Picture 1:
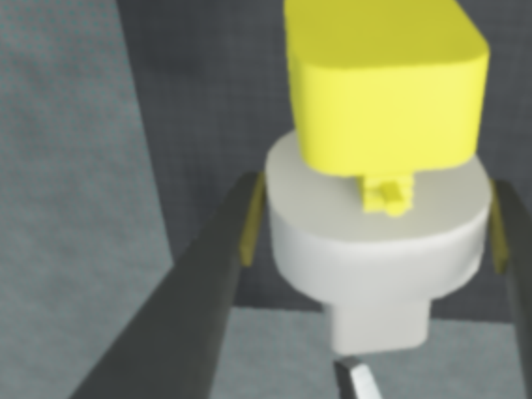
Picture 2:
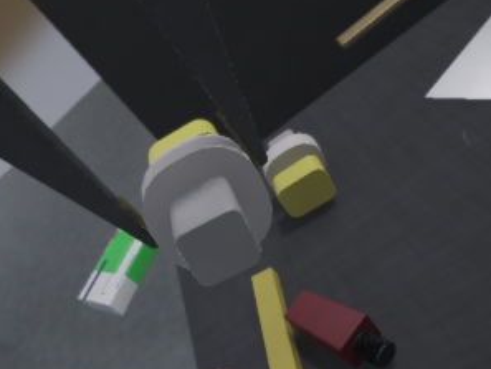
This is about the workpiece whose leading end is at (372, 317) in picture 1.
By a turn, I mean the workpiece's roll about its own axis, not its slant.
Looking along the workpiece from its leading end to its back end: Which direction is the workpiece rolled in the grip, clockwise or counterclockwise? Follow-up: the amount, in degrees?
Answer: 11 degrees clockwise
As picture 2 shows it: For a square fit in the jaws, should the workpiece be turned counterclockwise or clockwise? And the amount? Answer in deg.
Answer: 11 degrees counterclockwise
